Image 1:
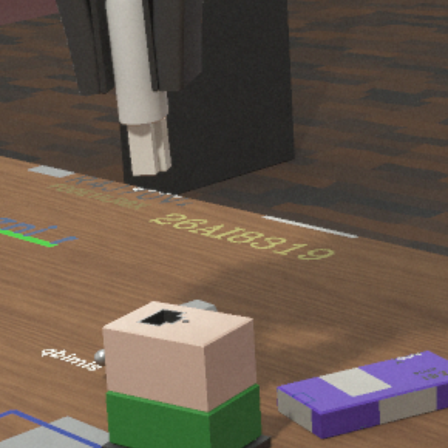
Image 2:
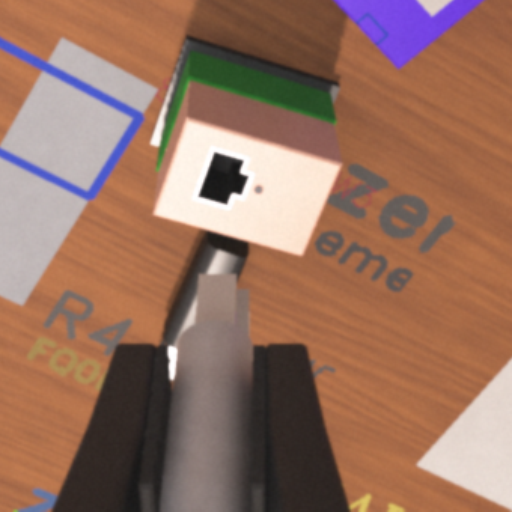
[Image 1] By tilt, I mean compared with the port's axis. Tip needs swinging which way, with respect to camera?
Toward the camera.
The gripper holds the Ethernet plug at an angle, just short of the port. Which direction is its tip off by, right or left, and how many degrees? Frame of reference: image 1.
Right, 2 degrees
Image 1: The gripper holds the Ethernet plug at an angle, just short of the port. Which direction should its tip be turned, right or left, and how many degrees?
Left, 2 degrees
